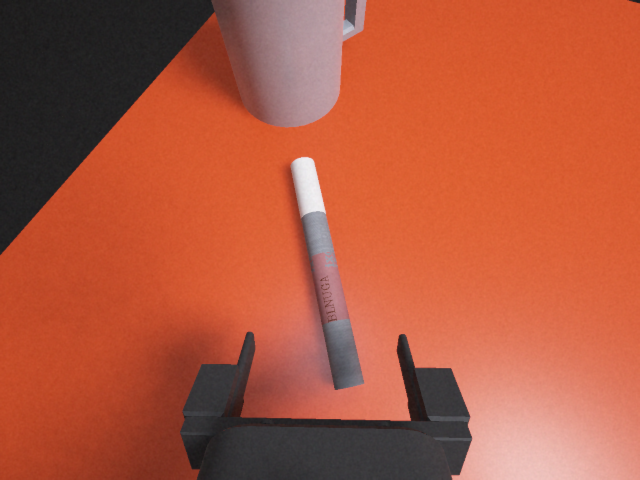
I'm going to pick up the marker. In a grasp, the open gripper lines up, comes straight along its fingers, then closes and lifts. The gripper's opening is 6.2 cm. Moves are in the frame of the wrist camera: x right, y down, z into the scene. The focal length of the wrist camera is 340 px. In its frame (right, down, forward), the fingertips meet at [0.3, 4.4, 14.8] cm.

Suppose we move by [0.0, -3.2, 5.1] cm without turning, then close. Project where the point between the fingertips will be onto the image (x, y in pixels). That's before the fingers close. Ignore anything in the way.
[323, 261]

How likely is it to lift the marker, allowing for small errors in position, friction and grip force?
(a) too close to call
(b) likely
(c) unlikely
a

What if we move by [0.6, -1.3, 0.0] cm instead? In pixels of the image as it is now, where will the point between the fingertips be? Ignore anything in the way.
[340, 310]

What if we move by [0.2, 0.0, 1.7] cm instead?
[330, 330]

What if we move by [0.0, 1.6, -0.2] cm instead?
[325, 379]

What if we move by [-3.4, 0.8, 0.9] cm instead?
[251, 352]
